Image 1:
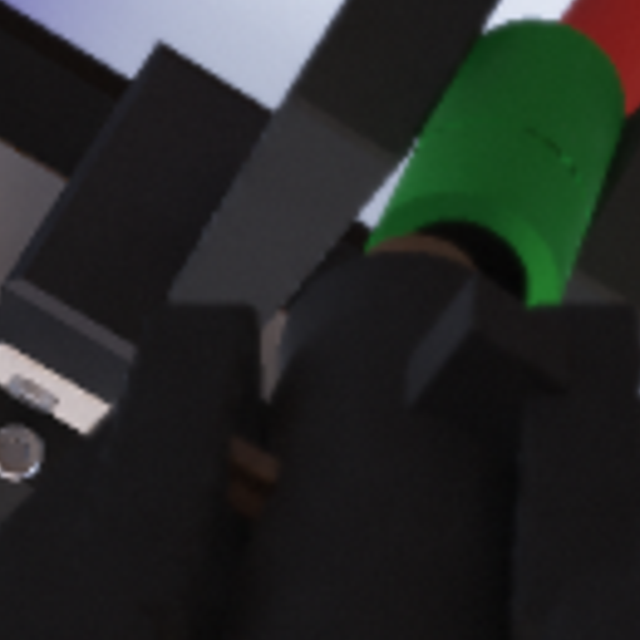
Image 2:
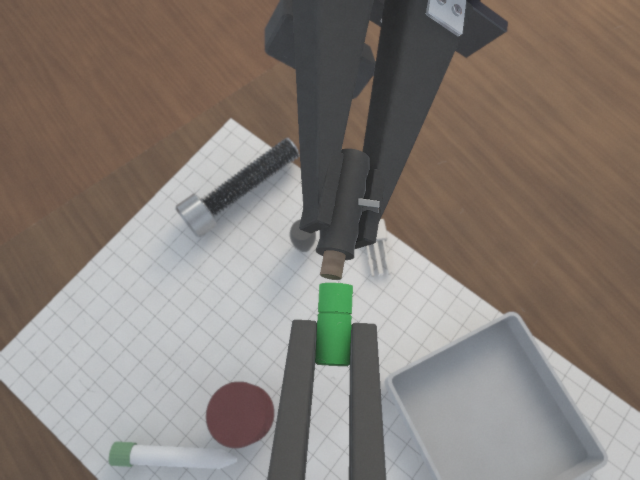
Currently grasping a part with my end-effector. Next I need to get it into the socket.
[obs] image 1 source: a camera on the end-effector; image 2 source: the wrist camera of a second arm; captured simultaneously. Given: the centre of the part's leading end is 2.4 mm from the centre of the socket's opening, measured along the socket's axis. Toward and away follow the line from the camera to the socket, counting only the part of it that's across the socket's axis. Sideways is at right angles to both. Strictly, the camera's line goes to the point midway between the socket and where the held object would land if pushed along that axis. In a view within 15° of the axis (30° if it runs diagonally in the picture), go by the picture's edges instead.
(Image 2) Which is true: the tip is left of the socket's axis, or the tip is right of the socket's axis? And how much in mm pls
1.8 mm left
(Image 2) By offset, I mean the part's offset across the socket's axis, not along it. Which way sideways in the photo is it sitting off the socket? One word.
left
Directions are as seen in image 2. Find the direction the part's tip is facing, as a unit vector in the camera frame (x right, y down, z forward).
[-0.18, 0.94, -0.30]
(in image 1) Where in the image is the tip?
(415, 292)
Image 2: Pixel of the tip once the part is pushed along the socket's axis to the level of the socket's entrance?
(330, 284)
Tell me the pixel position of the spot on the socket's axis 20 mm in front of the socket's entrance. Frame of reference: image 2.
(339, 222)
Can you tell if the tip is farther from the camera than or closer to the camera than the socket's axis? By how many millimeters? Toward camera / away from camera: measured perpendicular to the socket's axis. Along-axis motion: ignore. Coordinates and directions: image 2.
0.5 mm closer
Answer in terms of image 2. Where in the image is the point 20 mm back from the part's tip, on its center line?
(341, 217)
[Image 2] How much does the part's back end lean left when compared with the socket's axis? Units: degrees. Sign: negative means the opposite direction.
-7.3
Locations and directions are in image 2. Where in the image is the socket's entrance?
(336, 285)
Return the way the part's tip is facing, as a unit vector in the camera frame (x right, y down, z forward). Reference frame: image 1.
[0.00, -0.48, 0.88]
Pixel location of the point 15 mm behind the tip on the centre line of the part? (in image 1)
(396, 444)
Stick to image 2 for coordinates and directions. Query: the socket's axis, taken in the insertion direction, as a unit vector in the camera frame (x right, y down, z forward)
[-0.05, 0.97, -0.23]
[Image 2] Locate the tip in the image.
(330, 277)
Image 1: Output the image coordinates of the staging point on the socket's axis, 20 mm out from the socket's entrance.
(372, 487)
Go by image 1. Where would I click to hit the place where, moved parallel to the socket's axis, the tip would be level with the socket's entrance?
(425, 271)
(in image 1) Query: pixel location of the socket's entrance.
(459, 282)
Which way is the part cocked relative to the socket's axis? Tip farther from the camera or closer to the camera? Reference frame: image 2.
Closer
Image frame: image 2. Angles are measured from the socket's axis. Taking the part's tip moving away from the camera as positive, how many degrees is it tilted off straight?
-4.9°
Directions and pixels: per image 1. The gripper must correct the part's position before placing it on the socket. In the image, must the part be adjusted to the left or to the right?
To the right
